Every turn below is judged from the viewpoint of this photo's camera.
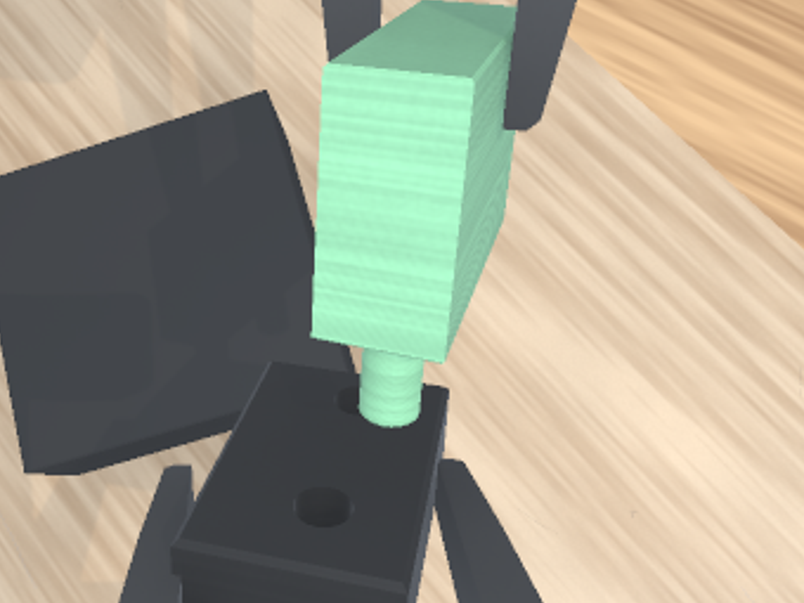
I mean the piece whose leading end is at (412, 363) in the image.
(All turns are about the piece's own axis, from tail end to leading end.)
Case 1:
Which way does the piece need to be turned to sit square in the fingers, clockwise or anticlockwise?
anticlockwise
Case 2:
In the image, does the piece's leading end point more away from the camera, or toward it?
away
